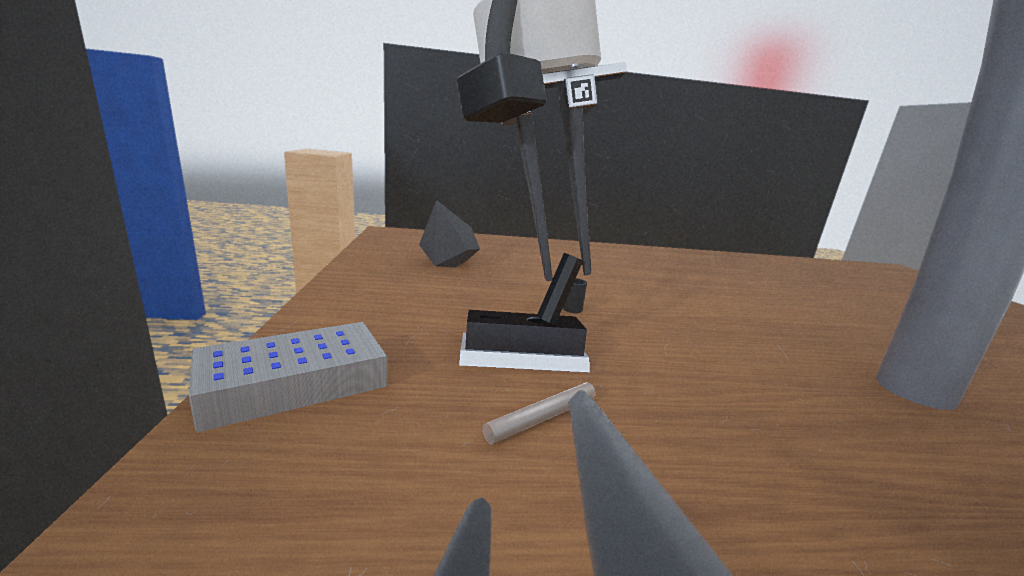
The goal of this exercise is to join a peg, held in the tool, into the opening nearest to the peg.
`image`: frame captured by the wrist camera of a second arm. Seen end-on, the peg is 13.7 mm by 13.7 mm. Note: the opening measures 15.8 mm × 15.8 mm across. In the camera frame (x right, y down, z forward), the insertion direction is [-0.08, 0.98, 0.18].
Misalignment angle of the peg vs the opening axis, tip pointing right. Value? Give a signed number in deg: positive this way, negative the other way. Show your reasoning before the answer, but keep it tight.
Tip at (546, 319)
30 mm back along its center line: (564, 278)
If it were straight, that would be at (550, 275)
The difference has a component of 13.7 px right
At about 1.52 px/mm, that's 13.7 / 1.52 = 9.0 mm
Its rear end leans asin(9.0 / 30) = 17° that way, so its tip points left
Answer: -17
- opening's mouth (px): (539, 320)
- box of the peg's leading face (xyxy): [536, 314, 556, 323]
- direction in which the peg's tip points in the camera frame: [-0.38, 0.91, 0.14]
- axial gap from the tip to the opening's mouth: 2.4 mm
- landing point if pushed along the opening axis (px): (546, 322)
